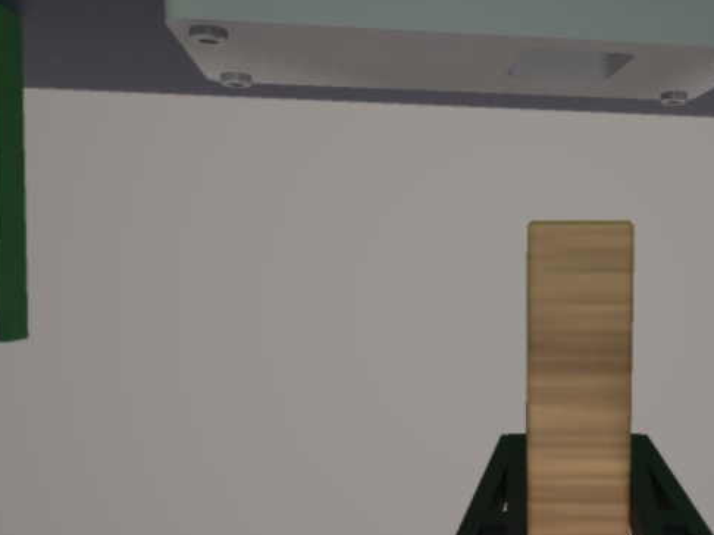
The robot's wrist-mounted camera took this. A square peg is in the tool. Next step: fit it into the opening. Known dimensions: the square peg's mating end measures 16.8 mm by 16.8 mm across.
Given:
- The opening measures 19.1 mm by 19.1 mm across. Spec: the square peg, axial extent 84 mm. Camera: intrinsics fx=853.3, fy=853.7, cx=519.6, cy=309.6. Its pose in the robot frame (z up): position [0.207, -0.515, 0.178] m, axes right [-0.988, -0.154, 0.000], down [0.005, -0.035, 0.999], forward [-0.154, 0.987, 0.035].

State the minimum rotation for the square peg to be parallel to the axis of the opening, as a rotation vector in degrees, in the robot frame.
[2, 0, 0]
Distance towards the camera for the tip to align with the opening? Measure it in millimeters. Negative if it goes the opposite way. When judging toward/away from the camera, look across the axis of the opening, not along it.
-7
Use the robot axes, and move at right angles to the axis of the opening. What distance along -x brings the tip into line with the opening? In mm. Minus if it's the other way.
0
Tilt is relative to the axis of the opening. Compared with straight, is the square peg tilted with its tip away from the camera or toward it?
It's tilted with its tip toward the camera.
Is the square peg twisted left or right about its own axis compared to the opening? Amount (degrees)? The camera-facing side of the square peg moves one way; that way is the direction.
Left, 10.6 deg
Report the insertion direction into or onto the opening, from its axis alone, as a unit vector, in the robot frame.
[0.00, 0.00, -1.00]
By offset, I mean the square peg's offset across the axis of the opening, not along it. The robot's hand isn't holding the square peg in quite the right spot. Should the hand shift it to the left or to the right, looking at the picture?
It should shift it to the left.
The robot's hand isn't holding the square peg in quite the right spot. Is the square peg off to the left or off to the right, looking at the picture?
It's off to the right.
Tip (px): (578, 221)
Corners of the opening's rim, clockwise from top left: (524, 48), (638, 54), (605, 80), (504, 76)
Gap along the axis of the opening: 27 mm
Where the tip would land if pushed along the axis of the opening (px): (578, 55)
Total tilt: 2.5 deg
